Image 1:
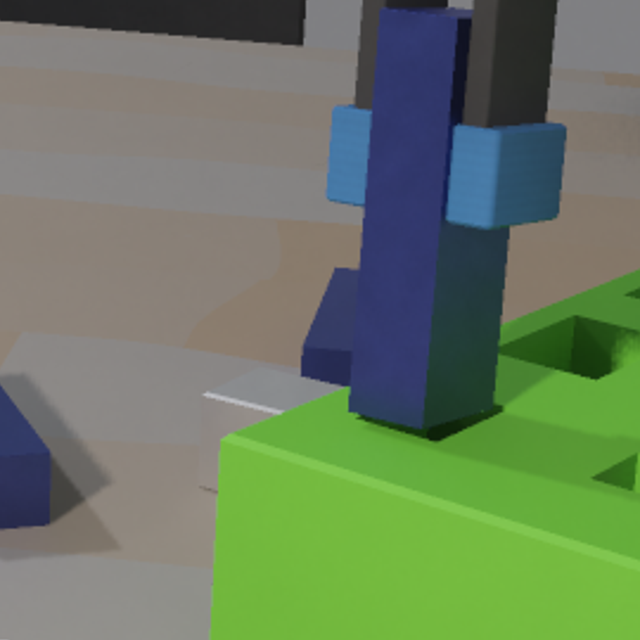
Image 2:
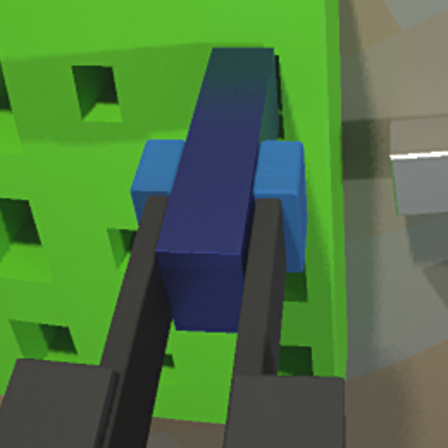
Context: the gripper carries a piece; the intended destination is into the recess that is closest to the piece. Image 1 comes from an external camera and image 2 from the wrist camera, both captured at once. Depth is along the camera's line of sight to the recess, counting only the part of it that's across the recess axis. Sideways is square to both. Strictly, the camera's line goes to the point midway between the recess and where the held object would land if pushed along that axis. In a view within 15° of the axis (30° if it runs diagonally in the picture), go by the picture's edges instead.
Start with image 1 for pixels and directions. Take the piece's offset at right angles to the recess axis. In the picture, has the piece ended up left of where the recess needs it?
Yes
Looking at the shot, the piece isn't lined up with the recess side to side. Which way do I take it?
Right
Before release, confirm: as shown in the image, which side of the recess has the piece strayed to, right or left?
Left
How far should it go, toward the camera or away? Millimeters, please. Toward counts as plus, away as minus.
-3.2 mm
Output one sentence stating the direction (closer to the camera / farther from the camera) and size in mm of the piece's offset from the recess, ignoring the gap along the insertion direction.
The piece is 3.2 mm closer to the camera.
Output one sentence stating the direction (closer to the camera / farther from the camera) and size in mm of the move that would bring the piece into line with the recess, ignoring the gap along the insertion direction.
Move it 3.2 mm farther from the camera.
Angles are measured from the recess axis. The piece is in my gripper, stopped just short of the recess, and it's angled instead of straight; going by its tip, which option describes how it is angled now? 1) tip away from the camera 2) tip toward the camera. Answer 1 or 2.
2
